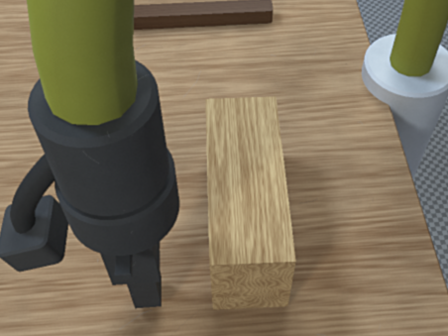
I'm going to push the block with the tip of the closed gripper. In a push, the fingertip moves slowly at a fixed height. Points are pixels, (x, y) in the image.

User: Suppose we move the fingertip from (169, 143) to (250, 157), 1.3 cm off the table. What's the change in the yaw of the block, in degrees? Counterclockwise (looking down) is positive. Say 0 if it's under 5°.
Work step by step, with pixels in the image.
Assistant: In the image, it goes mostly right.
The center of mass is at (245, 199). Projected to the push's height, it's at (245, 215).
The push's line passes above the center of mass.
Pushing right, above the center of mass, turns it clockwise.
Answer: -30
